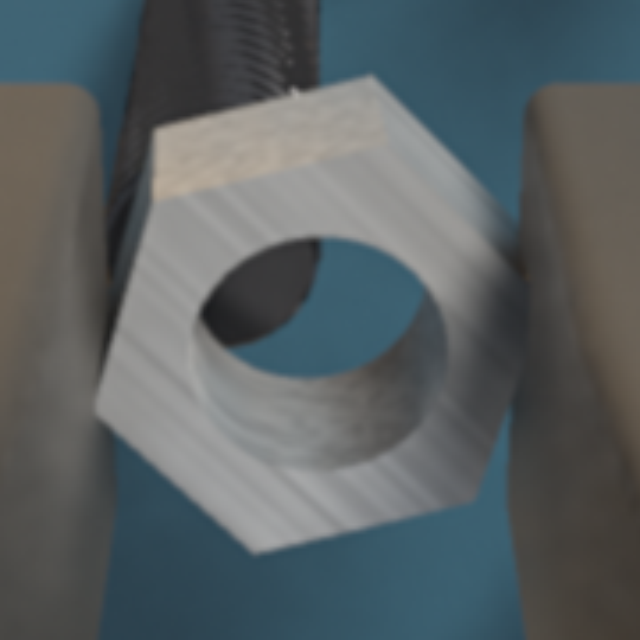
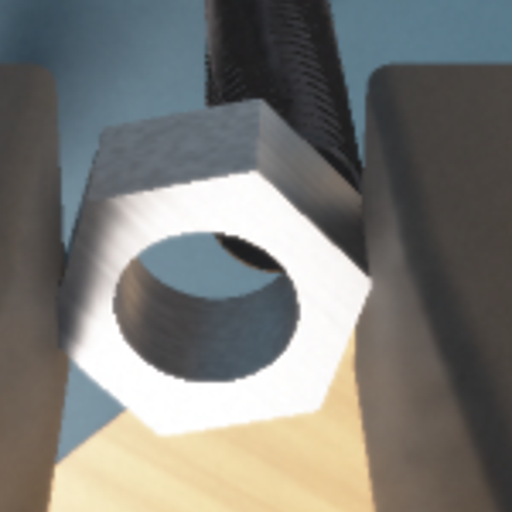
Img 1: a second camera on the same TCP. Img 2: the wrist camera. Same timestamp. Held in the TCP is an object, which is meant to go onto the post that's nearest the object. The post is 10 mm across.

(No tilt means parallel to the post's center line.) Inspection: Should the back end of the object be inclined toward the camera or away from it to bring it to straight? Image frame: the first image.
The back end should be inclined 4.1° away from the camera.

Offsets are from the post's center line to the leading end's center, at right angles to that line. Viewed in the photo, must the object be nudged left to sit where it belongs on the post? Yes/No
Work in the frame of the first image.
Yes

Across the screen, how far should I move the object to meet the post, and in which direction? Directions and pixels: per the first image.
4.3 mm to the left

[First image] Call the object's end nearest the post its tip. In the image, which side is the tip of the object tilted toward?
Left

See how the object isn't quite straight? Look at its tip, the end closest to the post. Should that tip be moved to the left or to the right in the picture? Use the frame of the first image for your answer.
Right

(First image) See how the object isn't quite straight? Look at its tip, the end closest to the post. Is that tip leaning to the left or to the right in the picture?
Left
